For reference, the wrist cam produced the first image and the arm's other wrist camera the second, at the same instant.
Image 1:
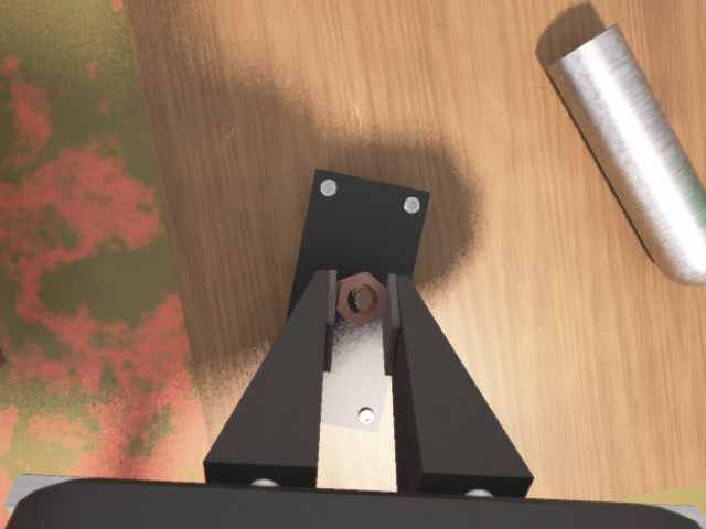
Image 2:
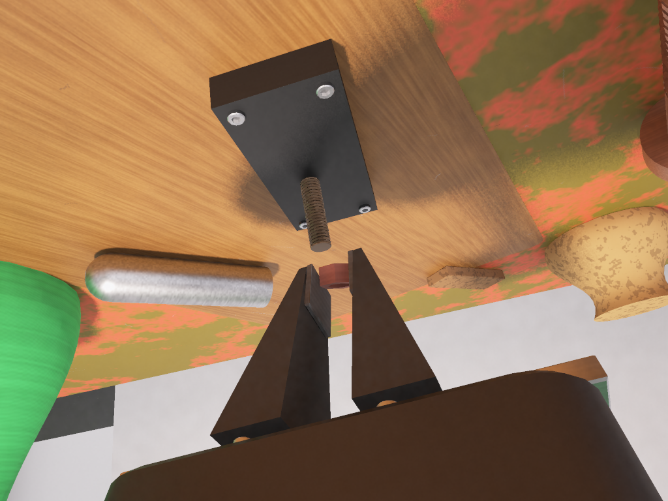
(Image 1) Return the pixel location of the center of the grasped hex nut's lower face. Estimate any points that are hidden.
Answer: [357, 299]
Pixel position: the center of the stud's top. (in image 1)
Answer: [369, 301]
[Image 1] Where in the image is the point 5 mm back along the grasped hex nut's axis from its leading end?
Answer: [361, 299]
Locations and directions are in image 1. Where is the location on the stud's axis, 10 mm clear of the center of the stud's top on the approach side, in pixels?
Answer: [373, 307]
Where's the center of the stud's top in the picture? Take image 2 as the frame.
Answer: [321, 247]
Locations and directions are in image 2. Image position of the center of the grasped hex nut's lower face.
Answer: [338, 267]
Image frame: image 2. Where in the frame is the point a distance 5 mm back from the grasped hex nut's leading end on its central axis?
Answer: [339, 280]
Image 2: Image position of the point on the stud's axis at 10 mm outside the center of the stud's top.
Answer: [325, 272]
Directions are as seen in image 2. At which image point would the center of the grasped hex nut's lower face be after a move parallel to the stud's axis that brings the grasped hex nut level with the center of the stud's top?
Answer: [334, 246]
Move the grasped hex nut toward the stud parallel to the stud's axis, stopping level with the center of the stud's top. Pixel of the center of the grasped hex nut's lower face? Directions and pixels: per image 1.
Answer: [354, 293]
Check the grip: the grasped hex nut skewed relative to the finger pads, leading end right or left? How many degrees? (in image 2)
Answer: right, 10°
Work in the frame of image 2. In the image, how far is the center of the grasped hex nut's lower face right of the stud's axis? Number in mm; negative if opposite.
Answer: +4.8
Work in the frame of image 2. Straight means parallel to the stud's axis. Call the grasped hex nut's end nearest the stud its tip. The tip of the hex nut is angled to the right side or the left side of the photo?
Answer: It is angled to the right side.
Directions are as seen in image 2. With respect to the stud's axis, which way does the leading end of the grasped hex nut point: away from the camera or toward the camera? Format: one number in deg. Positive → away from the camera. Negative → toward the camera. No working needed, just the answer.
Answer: -11
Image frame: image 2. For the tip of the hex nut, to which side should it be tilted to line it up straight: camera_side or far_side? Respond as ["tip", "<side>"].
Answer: ["tip", "far_side"]
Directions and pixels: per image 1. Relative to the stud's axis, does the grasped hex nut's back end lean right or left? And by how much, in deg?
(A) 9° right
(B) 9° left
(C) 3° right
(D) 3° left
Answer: A
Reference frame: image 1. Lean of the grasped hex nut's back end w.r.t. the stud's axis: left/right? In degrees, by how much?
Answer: right, 9°
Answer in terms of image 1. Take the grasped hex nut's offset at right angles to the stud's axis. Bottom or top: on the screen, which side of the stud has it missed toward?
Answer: top
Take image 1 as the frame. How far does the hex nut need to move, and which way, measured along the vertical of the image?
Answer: 2.3 mm toward the bottom
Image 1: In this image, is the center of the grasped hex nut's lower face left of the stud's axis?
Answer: yes
